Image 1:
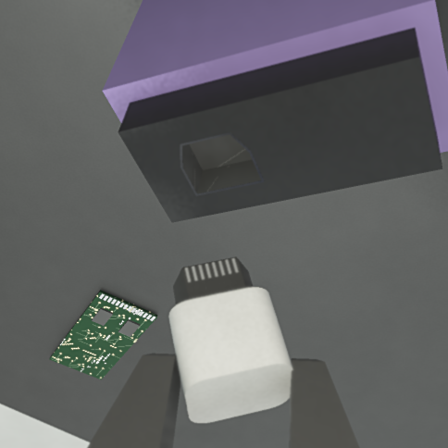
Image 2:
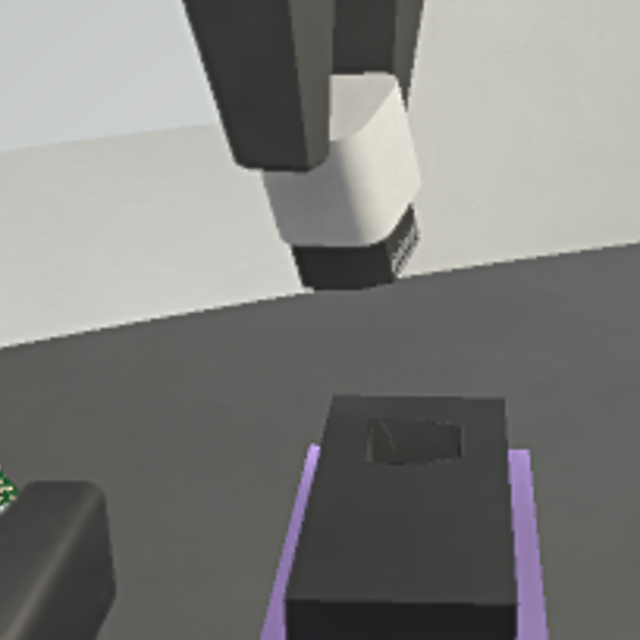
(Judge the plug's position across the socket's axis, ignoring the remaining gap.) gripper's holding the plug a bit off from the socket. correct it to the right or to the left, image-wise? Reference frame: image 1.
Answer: to the left

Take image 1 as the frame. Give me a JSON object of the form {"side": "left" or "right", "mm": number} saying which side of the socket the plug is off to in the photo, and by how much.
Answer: {"side": "right", "mm": 3.5}

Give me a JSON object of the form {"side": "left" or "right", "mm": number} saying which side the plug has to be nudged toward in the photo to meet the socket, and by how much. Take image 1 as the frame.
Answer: {"side": "left", "mm": 3.5}

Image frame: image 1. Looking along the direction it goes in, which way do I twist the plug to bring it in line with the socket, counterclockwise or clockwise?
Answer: Twist it 19° counterclockwise.

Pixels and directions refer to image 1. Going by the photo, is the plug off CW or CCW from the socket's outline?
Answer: It's off 19° CW.

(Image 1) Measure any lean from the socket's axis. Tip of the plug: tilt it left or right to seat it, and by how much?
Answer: Right by 20°

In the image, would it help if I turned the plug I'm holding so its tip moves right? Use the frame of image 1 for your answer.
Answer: Yes

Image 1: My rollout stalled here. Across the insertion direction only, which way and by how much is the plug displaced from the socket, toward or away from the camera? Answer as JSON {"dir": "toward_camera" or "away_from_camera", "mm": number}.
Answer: {"dir": "away_from_camera", "mm": 6.5}

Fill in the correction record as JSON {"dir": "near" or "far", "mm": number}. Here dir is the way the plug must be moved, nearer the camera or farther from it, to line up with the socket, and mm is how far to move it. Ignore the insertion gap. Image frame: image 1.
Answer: {"dir": "near", "mm": 6.5}

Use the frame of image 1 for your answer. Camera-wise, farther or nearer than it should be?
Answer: Farther
